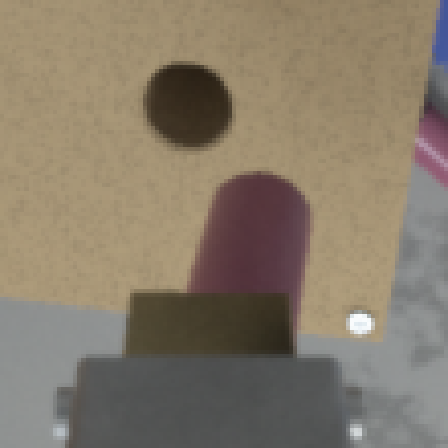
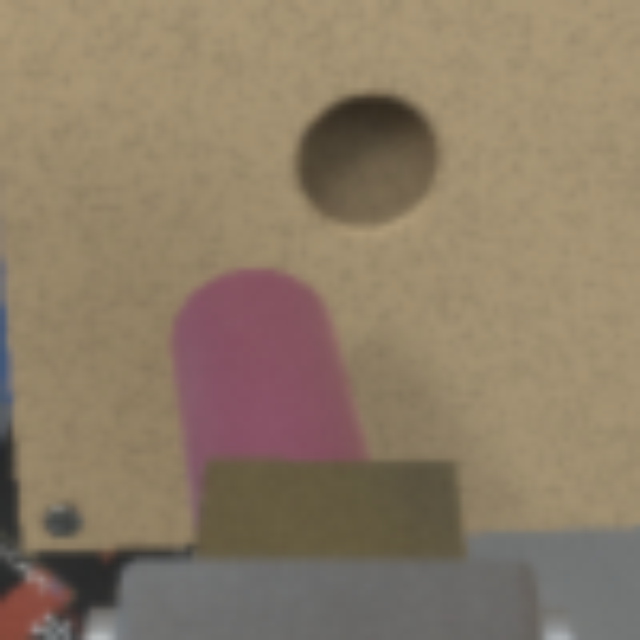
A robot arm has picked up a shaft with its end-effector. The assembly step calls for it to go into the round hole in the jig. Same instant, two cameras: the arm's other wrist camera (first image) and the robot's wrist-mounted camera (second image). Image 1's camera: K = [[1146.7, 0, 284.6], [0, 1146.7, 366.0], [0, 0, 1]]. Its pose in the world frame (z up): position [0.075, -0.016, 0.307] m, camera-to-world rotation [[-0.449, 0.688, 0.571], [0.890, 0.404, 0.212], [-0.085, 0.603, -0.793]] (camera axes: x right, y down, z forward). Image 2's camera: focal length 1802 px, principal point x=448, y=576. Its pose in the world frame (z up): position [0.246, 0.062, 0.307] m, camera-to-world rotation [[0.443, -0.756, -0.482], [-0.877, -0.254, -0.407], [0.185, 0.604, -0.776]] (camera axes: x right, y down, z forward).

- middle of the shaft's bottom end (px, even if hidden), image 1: x=261, y=213
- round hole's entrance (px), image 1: x=186, y=107
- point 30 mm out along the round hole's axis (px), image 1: x=159, y=182
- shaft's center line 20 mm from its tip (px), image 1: x=247, y=279
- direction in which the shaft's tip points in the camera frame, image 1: [0.09, -0.60, 0.79]
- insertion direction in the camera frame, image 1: [0.09, -0.60, 0.79]
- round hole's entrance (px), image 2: x=369, y=165
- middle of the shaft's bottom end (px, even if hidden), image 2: x=251, y=333
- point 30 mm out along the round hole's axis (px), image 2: x=411, y=284
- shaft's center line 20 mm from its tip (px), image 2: x=272, y=438
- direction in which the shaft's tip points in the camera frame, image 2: [-0.19, -0.60, 0.78]
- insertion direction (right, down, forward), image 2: [-0.19, -0.60, 0.78]
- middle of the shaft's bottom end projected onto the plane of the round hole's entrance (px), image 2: x=219, y=174
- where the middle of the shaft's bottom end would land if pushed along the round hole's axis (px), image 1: x=281, y=113
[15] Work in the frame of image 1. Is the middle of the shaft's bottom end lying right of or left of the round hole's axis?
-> right
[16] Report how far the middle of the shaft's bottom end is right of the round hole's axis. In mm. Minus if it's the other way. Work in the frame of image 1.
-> 18
